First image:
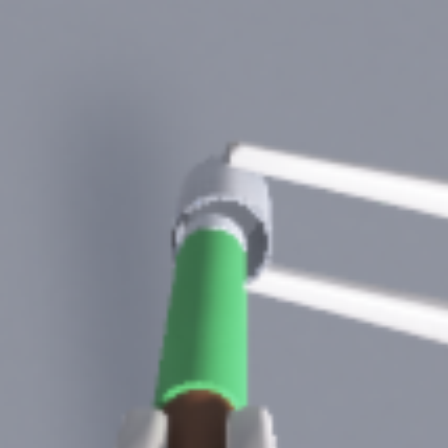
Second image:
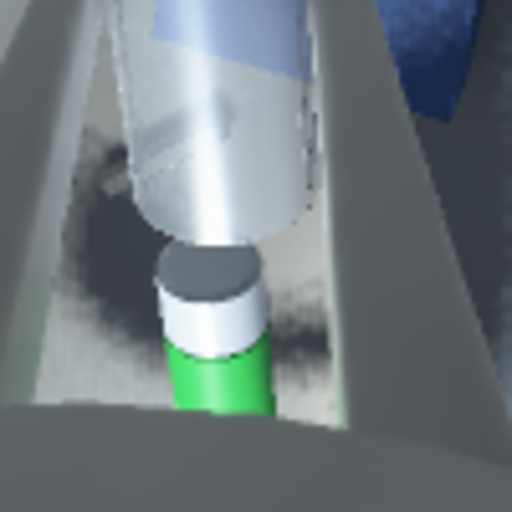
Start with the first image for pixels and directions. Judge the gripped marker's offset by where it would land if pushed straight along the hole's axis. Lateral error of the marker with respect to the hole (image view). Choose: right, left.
Left
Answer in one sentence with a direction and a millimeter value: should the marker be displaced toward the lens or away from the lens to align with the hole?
It should be displaced 4.4 mm away from the lens.
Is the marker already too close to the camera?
Yes
